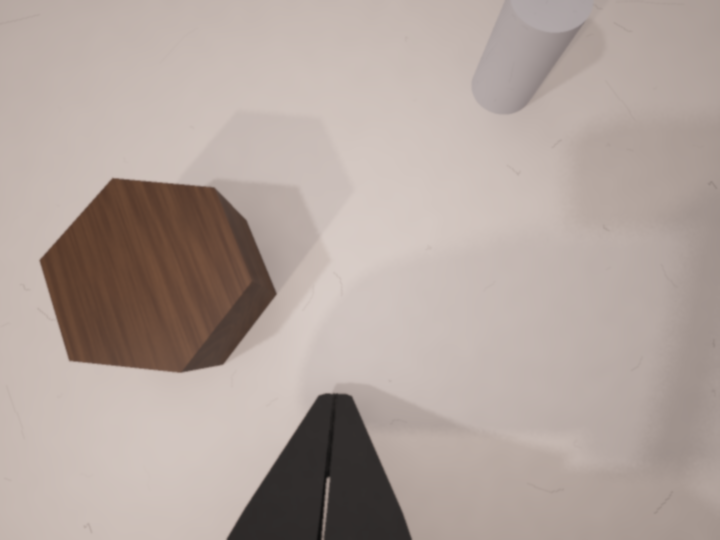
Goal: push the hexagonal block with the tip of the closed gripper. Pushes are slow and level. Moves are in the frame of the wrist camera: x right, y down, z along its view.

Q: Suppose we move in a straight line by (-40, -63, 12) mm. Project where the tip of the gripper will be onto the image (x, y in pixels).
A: (237, 229)

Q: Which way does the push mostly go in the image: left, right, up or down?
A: up

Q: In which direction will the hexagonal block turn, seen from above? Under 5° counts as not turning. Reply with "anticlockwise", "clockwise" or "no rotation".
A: anticlockwise
